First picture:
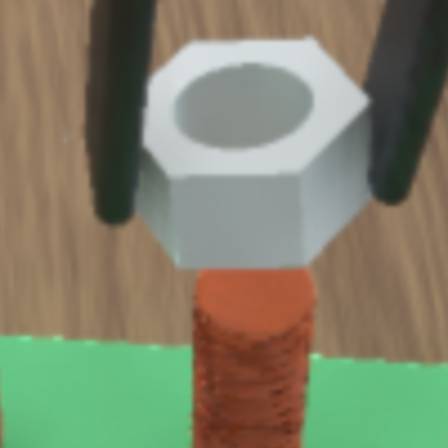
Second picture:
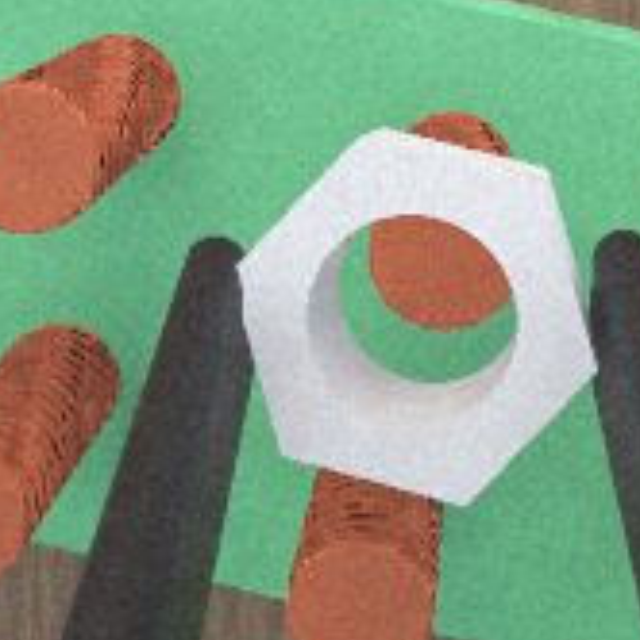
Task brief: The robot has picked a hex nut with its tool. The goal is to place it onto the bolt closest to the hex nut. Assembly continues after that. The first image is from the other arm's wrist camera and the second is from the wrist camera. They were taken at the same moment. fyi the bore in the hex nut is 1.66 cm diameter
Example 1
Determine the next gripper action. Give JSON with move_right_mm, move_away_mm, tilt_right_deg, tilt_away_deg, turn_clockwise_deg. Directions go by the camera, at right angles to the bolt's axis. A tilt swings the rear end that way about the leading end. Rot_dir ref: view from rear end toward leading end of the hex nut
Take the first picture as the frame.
{"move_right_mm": 1.1, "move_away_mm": -1.5, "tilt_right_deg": 6, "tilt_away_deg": -8, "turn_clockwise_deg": 0}
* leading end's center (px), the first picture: (250,201)
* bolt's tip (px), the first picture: (255,289)
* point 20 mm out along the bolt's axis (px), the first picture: (261,173)
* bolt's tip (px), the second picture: (444,258)
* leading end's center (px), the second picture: (431,288)
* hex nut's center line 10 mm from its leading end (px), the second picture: (417,311)
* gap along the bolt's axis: 14 mm
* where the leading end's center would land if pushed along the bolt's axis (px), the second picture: (436,241)
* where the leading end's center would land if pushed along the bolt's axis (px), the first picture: (246,280)
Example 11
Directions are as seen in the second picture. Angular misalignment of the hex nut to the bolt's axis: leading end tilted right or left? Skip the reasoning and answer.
right
